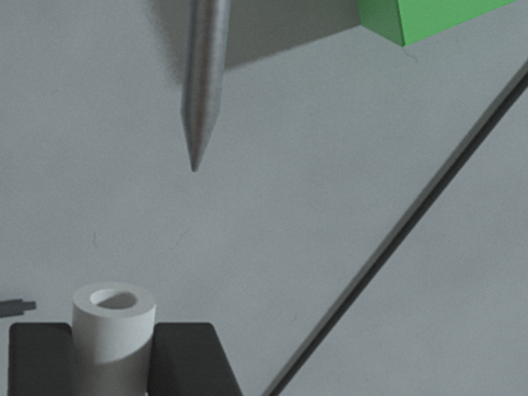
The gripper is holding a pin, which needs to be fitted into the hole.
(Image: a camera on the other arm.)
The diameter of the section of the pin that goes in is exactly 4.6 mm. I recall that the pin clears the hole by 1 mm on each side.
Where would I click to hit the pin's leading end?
(194, 171)

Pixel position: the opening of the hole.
(114, 299)

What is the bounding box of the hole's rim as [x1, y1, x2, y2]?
[92, 289, 136, 308]

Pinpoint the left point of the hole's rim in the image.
(92, 297)

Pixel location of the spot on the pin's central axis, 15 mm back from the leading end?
(206, 37)

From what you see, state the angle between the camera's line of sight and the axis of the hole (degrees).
64°

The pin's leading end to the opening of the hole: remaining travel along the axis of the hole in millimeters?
22.3 mm

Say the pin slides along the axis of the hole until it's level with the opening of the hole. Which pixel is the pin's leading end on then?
(174, 330)

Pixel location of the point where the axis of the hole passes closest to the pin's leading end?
(125, 149)

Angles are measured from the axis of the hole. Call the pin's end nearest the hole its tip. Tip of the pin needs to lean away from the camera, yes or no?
Yes

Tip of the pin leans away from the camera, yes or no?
No

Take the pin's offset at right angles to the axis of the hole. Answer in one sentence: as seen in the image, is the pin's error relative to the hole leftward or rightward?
Its error is rightward.

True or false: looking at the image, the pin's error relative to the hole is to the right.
True

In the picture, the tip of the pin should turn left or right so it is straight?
left

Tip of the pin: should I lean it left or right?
Left.

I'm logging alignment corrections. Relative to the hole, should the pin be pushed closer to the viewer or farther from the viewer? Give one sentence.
It should be pushed farther from the viewer.

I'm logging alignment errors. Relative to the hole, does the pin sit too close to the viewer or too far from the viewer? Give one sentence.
It sits too close to the viewer.
